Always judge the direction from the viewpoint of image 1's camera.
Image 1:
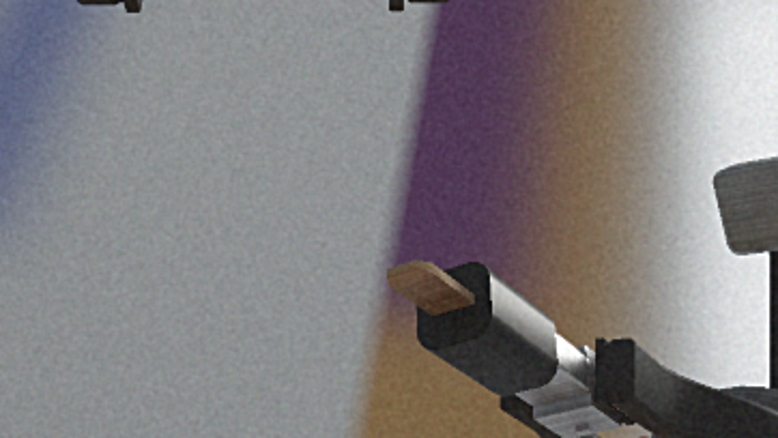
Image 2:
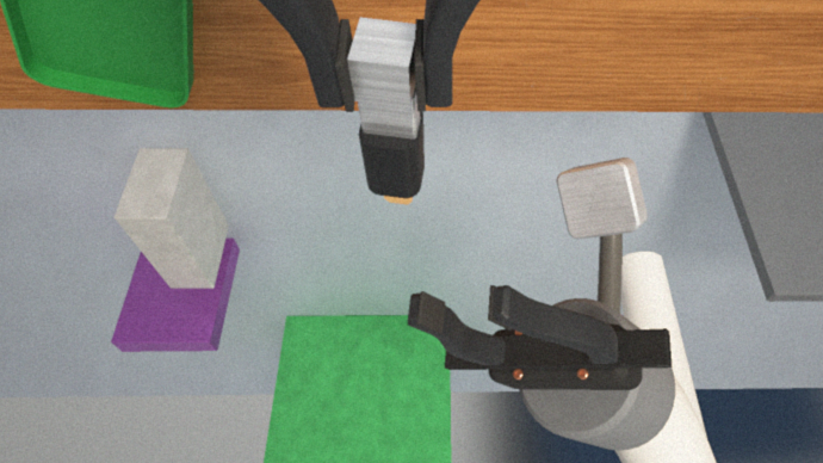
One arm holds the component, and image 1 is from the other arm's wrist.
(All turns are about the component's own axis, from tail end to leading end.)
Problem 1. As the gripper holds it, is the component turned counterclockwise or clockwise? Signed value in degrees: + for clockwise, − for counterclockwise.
-8
